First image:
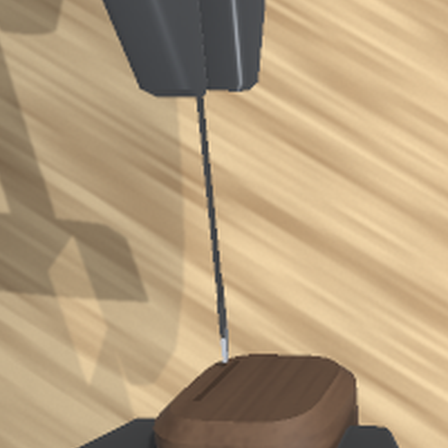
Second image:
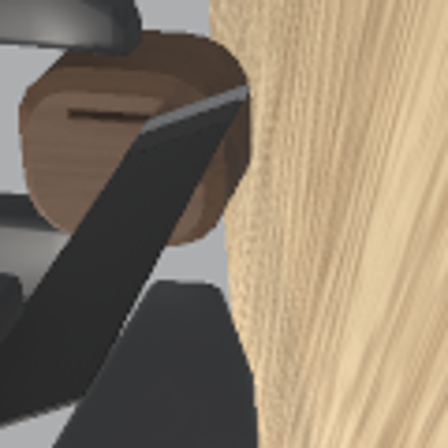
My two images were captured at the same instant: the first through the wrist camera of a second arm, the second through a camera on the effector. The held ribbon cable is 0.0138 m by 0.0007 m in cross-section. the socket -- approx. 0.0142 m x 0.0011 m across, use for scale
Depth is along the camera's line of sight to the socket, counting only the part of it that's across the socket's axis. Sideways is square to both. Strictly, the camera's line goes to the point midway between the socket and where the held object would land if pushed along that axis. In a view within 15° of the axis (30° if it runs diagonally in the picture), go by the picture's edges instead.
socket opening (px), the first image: (217, 378)
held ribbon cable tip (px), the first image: (225, 347)
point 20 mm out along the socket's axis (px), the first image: (201, 253)
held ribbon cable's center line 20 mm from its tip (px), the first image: (213, 229)
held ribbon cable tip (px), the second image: (198, 104)
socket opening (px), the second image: (125, 118)
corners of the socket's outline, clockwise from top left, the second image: (69, 110), (180, 117), (180, 125), (70, 118)
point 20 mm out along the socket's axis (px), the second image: (60, 196)
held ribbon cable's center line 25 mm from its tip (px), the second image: (137, 206)
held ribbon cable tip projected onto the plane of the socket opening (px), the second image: (200, 101)
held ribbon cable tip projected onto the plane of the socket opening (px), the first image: (226, 352)
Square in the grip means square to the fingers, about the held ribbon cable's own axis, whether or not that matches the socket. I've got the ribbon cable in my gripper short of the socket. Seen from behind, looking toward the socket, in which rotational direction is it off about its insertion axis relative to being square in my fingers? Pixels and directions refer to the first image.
Counter-clockwise
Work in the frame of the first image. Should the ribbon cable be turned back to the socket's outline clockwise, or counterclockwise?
clockwise
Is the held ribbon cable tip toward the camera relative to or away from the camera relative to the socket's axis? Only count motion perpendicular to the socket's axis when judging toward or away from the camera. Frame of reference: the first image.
away
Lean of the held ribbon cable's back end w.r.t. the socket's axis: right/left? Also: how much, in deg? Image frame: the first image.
1° right
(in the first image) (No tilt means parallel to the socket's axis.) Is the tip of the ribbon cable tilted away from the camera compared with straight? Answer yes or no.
no
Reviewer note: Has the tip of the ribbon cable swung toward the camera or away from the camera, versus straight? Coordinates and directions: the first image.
The tip has swung 2° toward the camera.
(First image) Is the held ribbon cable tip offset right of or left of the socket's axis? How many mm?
2 mm right
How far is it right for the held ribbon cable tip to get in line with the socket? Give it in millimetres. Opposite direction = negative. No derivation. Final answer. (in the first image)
-2
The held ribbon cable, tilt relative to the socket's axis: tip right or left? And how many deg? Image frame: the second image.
2° left
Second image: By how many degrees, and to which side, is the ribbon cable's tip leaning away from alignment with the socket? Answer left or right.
2 degrees, left
